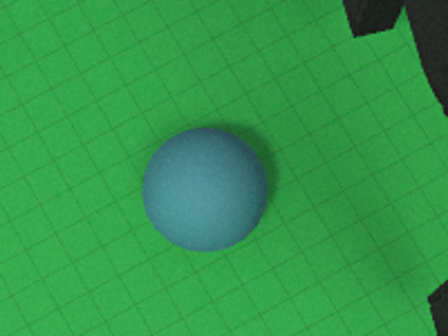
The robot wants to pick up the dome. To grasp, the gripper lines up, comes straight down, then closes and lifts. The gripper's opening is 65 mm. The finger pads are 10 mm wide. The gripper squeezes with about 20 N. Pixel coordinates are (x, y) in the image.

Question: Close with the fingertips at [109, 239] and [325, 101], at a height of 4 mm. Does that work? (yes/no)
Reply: yes
